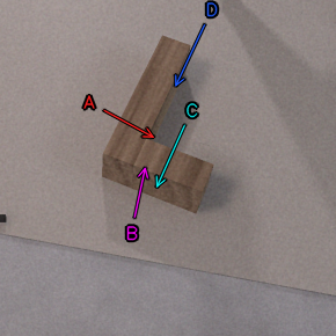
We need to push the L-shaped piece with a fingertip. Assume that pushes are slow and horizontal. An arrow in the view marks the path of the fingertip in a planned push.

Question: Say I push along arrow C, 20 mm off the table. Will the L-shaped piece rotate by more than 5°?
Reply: Yes.

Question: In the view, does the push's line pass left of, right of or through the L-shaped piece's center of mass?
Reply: Right of it

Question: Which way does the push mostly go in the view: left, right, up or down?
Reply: down

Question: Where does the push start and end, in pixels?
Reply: From [184, 125] to [157, 186]
